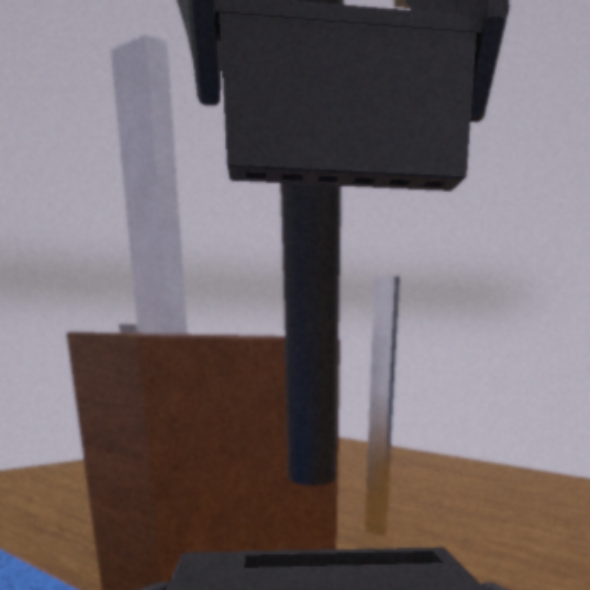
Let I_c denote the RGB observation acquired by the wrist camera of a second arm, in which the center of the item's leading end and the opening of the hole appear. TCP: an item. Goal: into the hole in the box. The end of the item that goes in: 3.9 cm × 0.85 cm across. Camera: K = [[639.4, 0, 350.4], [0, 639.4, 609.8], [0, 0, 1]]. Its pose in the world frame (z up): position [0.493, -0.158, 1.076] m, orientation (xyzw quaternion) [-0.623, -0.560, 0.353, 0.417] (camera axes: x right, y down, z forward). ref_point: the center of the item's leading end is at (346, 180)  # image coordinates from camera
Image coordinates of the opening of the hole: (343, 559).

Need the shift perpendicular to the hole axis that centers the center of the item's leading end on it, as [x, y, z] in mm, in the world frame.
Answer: [0.0, 0.0, 0.0]
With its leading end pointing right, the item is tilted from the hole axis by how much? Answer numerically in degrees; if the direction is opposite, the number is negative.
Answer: 0
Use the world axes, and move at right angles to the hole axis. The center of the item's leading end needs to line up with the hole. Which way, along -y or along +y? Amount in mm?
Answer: 0.0 mm
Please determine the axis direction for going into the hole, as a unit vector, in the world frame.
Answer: [0.06, 0.01, -1.00]
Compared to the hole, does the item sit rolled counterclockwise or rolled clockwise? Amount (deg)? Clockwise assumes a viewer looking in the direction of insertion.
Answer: 0 degrees
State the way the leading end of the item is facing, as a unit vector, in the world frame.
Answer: [0.06, 0.01, -1.00]
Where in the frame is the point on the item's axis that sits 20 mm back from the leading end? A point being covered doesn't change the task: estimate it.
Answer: (347, 30)
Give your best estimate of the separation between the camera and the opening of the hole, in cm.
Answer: 13.0 cm
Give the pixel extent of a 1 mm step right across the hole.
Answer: 4.9
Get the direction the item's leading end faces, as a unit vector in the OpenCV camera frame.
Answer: [-0.01, 0.94, 0.35]
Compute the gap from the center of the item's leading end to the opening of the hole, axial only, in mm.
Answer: 65.7 mm
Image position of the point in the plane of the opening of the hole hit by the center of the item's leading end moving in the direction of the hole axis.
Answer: (343, 559)
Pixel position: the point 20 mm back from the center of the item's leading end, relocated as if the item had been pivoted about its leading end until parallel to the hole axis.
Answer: (347, 30)
